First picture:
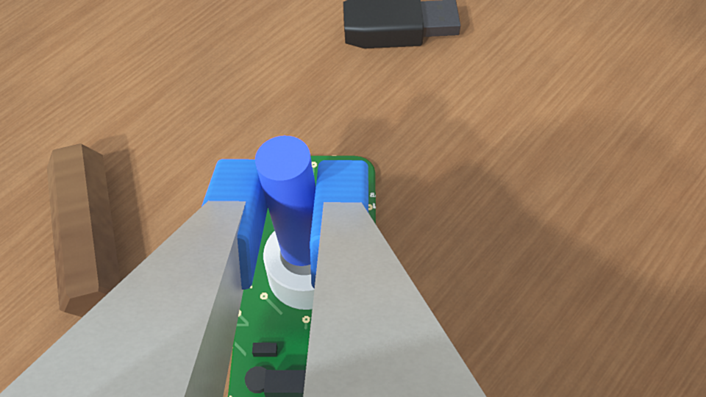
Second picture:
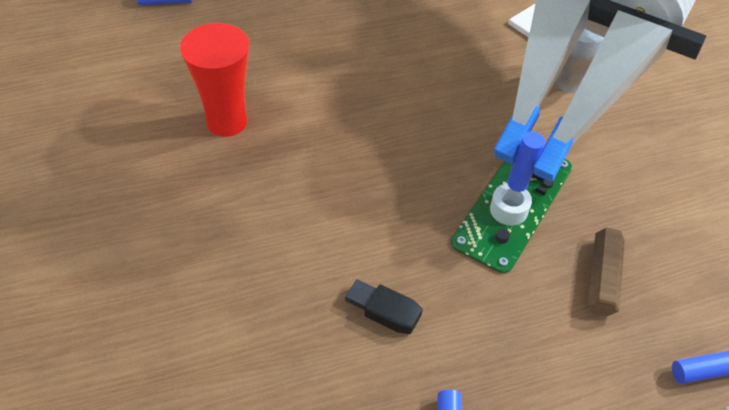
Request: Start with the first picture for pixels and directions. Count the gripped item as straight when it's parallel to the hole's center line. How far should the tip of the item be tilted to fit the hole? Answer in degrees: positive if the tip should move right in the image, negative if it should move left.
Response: -2.6°
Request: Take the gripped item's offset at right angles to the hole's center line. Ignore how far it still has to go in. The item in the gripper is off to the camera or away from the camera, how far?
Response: To the camera, 2.9 mm.
